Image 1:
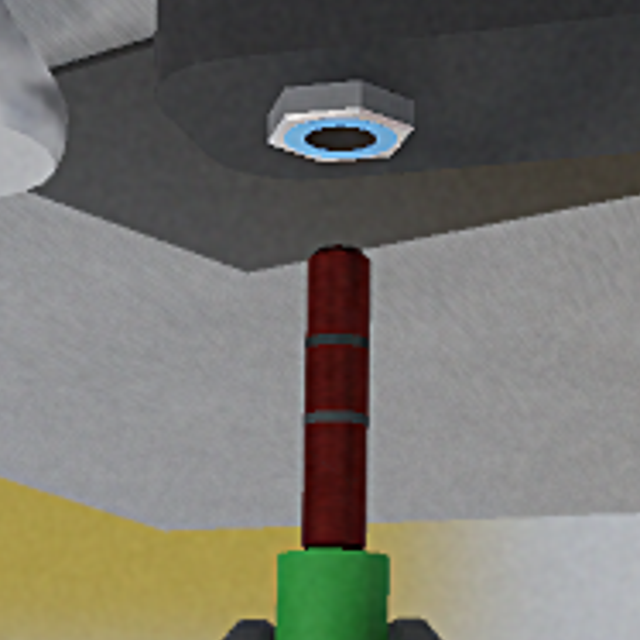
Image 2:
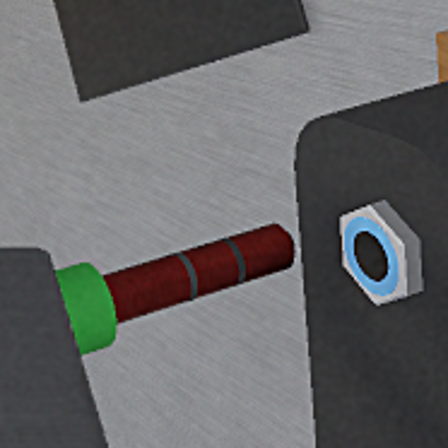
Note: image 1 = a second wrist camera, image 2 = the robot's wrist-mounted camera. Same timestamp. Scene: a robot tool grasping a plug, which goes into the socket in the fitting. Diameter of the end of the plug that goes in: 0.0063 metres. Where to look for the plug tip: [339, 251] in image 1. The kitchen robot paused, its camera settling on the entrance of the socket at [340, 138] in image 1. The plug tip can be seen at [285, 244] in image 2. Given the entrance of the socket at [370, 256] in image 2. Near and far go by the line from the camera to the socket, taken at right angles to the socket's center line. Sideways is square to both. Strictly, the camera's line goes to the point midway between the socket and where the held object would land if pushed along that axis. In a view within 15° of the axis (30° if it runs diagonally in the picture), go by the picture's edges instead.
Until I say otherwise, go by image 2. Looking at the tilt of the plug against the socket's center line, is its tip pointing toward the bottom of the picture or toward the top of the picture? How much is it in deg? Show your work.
Tip at [285, 244]
30 mm back along its center line: [94, 304]
If it were straight, that would be at [94, 307]
The difference has a component of 2.4 px toward the top of the picture
At about 8.21 px/mm, that's 2.4 / 8.21 = 0.3 mm
Its back end leans asin(0.3 / 30) = 1° that way, so its tip points toward the bottom of the picture
Final answer: Down, 1°
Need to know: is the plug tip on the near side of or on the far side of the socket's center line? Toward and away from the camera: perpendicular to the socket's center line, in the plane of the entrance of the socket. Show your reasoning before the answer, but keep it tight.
Image 2: tip at [285, 244], socket at [370, 256]
Image 1: tip at [339, 251], socket at [340, 138]
Let g be the gap along the axis, d the offset away from image 2's camera, and s the offset downward in image 2
s ≈ -5.0 mm
In image 2 it looks 10.1 mm out along the axis: 0.81 g + 0.59 d + 0.01 s = 10.1
In image 1 it looks -0.1 mm across the axis (right is positive): 0.7 d + 0.71 s = -0.1
Solving: g = 8.9 mm, d = 4.9 mm
Final answer: Far side
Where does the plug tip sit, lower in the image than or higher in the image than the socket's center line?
Higher
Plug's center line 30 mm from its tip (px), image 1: [333, 556]
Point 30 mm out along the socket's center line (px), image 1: [339, 451]
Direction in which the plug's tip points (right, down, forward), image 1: [0.02, -0.99, 0.14]
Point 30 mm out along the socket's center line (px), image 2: [184, 320]
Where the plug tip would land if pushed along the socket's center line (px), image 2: [336, 227]
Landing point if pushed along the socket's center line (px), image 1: [339, 163]
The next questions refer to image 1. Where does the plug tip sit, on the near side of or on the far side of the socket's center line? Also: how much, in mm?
Far side, 7.0 mm
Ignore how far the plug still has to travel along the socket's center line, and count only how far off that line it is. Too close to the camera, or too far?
Too far.
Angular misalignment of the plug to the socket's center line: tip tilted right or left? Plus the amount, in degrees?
Right, 1°
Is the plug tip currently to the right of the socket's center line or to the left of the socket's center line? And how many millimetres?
Left, 0.1 mm
